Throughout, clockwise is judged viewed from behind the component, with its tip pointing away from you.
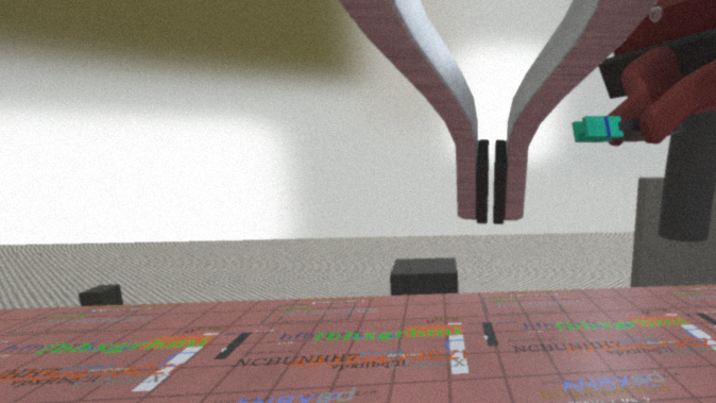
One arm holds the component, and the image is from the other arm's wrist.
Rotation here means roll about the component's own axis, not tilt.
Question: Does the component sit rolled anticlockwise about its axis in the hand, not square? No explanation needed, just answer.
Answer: no
